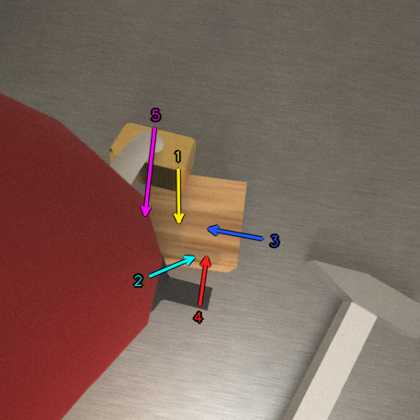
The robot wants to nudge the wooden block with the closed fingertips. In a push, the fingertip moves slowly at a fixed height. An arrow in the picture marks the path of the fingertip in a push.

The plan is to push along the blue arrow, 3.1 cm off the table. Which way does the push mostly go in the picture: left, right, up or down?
left

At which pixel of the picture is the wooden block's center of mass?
(192, 226)

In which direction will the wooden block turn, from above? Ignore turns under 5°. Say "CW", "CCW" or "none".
none
